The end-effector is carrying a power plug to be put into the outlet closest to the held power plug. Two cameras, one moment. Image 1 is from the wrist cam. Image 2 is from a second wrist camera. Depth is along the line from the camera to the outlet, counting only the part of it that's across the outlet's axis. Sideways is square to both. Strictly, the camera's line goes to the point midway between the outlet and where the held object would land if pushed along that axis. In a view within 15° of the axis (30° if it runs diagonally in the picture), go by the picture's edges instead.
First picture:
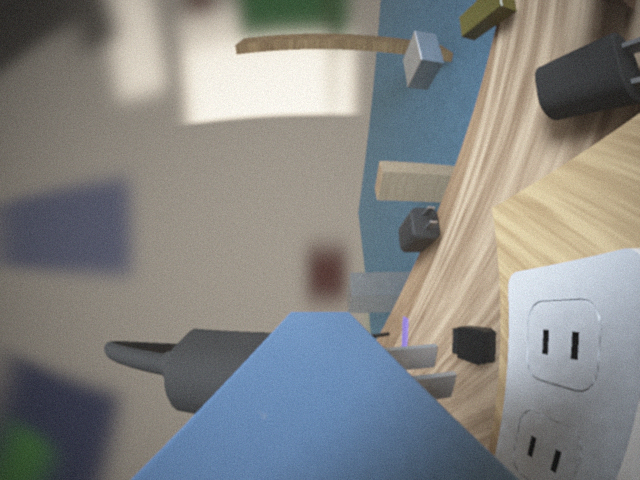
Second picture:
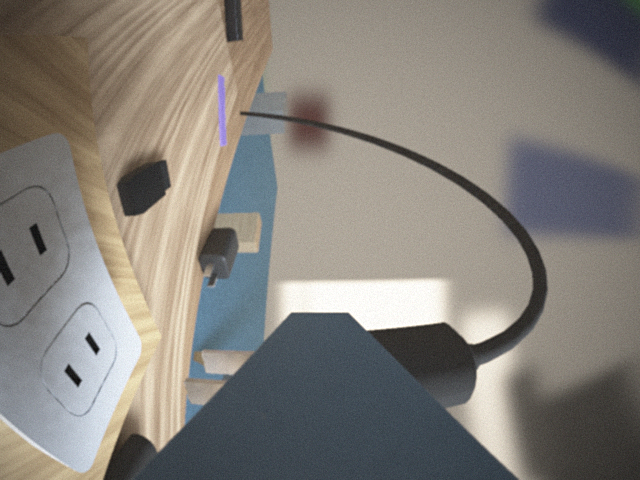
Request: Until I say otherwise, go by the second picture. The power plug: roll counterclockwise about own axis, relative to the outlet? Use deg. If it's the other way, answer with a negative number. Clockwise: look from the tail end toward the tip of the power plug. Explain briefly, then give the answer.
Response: Across its tip, its midline runs from (193, 364) to (198, 385)
Matched to the outlet, that would run from (191, 367) to (199, 382)
So it's rolled about 20° clockwise
Answer: -20
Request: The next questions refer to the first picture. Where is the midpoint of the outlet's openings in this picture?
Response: (559, 343)
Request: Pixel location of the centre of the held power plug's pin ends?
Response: (444, 368)
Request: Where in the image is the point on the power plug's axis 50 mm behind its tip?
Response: (232, 373)
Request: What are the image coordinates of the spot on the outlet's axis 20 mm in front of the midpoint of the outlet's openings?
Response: (509, 355)
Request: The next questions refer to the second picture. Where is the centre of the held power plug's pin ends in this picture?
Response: (196, 375)
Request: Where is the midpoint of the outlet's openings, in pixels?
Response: (83, 359)
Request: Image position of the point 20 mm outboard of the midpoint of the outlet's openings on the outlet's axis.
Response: (133, 371)
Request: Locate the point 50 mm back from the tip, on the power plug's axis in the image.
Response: (407, 368)
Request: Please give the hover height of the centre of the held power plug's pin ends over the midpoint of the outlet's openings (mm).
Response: 38.5 mm
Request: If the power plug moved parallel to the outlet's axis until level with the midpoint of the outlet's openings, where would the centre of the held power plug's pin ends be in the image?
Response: (83, 353)
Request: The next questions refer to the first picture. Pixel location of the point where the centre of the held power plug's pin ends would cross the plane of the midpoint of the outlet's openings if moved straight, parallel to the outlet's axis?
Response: (556, 347)
